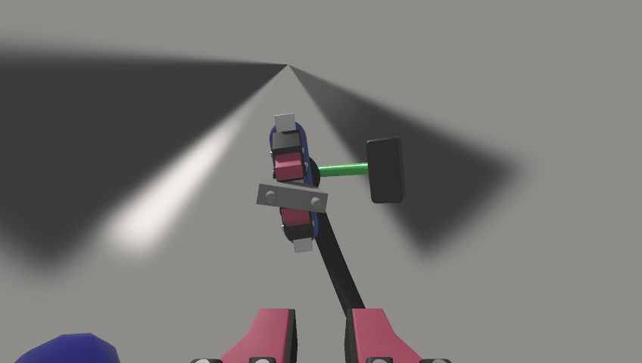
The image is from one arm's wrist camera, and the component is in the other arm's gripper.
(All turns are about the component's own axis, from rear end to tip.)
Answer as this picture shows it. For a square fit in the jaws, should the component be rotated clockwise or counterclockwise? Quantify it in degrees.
17 degrees counterclockwise
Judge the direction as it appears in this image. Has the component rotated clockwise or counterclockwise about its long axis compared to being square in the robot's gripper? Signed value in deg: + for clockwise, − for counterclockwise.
17
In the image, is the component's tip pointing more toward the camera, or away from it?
Toward
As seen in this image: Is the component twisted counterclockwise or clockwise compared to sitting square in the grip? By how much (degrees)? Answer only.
17 degrees clockwise
